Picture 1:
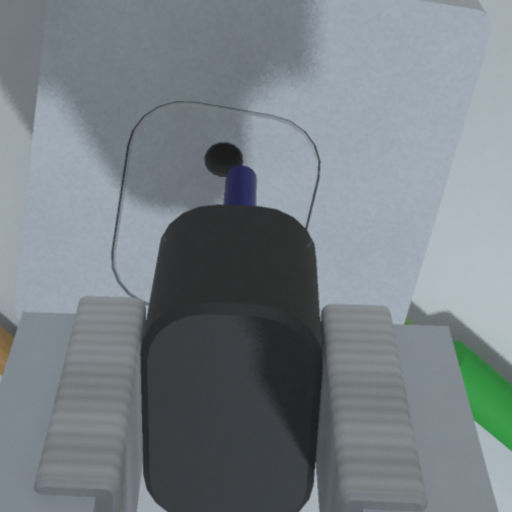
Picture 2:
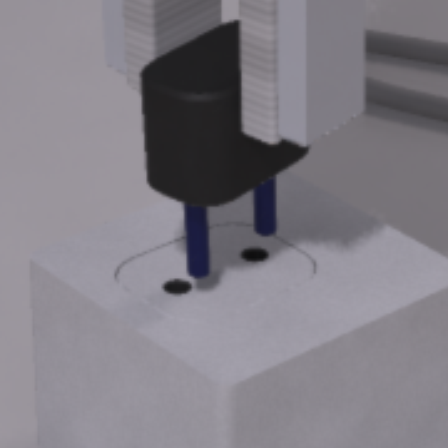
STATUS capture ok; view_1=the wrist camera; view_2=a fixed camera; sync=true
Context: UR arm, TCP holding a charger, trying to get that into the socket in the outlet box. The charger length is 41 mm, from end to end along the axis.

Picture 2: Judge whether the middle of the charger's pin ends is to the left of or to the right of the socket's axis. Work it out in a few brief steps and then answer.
Tip at (232, 252), socket at (216, 270)
Gap along the axis ≈ 5.5 mm
Pushed straight in, it lands at (232, 277)
Its miss has a component of 16.3 px to the right
Scale that way ≈ 5.29 px/mm
Offset = 16.3 / 5.29 = 3.1 mm
So: Right
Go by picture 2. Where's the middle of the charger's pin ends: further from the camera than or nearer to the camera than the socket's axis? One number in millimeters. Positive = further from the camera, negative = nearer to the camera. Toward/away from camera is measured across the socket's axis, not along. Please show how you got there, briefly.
Picture 2: tip at (232, 252), socket at (216, 270)
Picture 1: tip at (239, 235), socket at (212, 216)
Let g be the gap along the axis, d the offset away from picture 2's camera, and s the offset to the right in picture 2
s ≈ 3.1 mm
In picture 2 it looks 3.4 mm out along the axis: 0.86 g + 0.51 d = 3.4
In picture 1 it looks 2.4 mm out along the axis: 0.46 g - 0.63 d - 0.62 s = 2.4
Solving: g = 5.6 mm, d = -2.8 mm
So: -2.8
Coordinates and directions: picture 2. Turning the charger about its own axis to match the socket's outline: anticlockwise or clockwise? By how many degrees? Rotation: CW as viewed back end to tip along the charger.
9 deg clockwise
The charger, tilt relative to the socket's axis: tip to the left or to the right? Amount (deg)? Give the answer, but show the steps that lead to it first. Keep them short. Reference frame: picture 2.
Tip at (232, 252)
30 mm back along its center line: (226, 110)
If it were straight, that would be at (234, 108)
The difference has a component of 7.2 px to the left
At about 5.55 px/mm, that's 7.2 / 5.55 = 1.3 mm
Its back end leans asin(1.3 / 30) = 2° that way, so its tip points to the right
So: 2 deg right
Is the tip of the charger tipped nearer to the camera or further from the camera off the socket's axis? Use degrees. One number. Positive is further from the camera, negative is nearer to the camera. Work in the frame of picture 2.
2
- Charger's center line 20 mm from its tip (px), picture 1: (235, 316)
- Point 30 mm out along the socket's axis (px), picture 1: (203, 328)
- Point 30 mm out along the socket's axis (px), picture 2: (217, 128)
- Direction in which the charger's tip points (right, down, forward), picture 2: [0.02, 0.85, 0.52]
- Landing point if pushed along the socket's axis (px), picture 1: (240, 217)
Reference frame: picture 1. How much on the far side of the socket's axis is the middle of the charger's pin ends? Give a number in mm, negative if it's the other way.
-0.1
